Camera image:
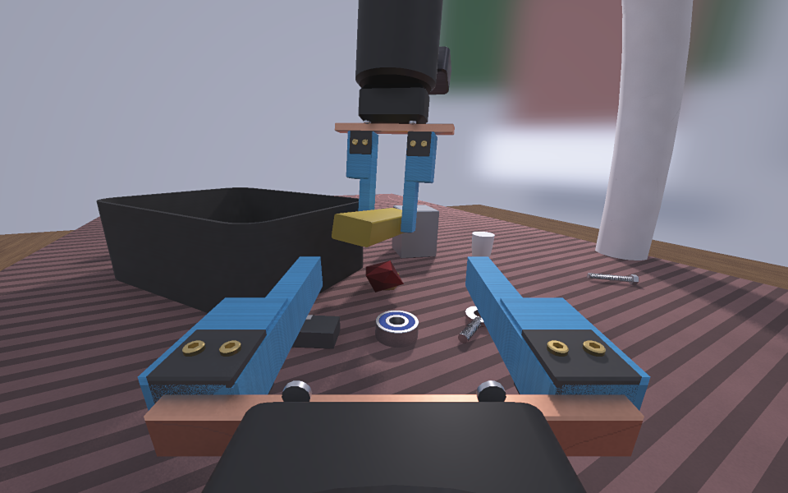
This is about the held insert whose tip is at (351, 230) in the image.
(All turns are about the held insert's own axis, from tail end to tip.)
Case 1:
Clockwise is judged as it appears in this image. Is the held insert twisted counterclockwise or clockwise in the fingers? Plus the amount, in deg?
Clockwise, 7°
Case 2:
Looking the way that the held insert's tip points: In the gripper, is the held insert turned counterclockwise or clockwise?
Counterclockwise
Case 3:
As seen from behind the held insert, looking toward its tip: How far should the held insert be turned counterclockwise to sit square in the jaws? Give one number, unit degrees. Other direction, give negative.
-7
